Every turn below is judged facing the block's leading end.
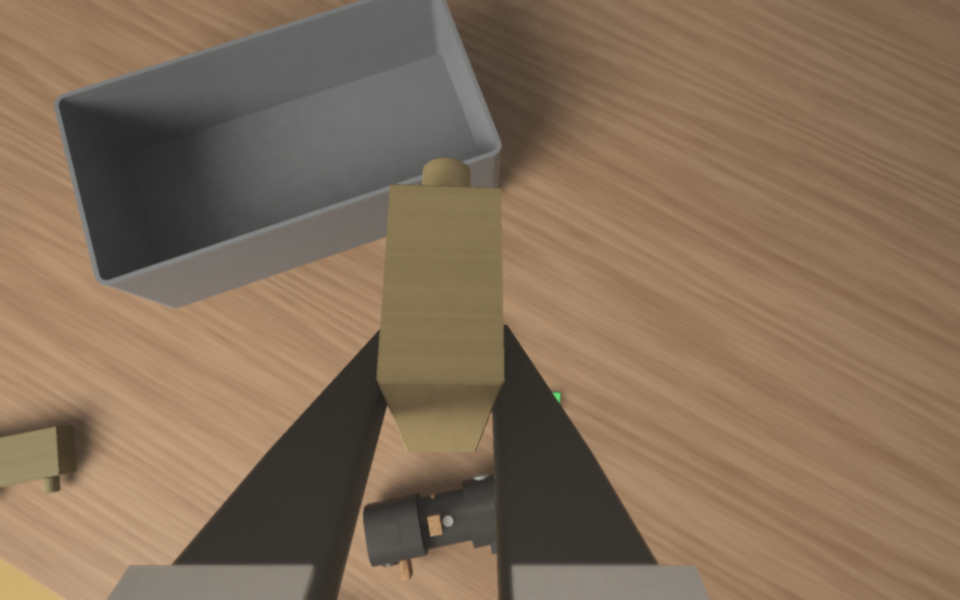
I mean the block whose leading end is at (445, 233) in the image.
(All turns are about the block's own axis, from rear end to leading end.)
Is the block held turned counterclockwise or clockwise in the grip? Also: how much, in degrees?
3.5 degrees counterclockwise
